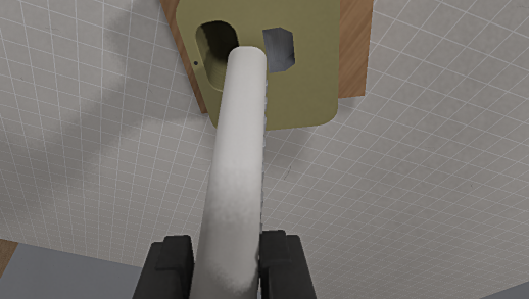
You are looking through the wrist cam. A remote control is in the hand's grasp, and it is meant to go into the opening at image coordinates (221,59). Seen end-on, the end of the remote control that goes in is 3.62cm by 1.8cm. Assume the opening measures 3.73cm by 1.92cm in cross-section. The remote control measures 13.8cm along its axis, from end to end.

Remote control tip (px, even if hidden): (246, 79)
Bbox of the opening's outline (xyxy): [195, 21, 245, 90]
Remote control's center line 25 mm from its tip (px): (243, 113)
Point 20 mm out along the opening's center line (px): (216, 84)
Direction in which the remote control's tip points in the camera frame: [0.09, -0.77, 0.63]
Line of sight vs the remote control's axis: 36°
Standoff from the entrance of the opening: 4 mm
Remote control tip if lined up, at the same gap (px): (220, 63)
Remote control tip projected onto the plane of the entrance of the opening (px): (247, 74)
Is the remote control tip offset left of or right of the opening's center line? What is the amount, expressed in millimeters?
13 mm right
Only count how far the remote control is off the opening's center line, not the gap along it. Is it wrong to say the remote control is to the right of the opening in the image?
No
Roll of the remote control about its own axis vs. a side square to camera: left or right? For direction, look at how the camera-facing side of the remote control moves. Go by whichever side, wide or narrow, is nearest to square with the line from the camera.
Left
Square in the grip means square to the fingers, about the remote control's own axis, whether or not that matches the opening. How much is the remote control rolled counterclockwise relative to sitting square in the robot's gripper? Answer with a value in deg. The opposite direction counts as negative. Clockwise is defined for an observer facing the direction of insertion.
-4
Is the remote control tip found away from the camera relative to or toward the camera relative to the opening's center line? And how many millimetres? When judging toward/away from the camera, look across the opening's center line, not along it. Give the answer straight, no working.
7 mm away
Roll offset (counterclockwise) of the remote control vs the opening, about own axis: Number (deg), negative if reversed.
-12
